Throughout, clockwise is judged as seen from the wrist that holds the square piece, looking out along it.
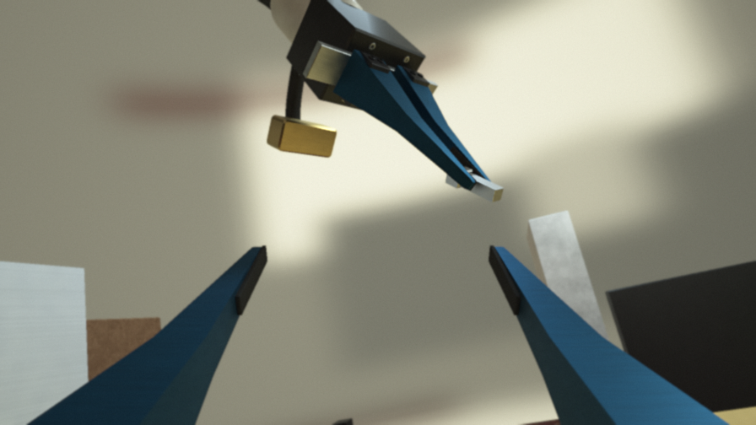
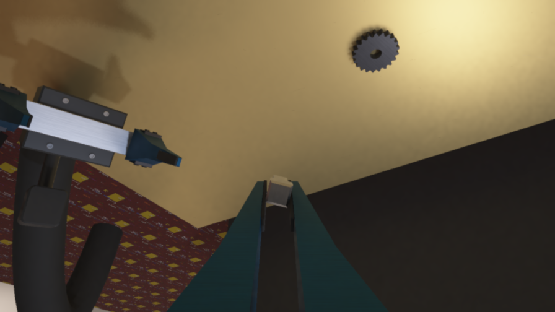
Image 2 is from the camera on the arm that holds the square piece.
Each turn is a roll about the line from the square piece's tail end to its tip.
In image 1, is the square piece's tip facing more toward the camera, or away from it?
Toward
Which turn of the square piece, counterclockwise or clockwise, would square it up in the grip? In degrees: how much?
14 degrees counterclockwise
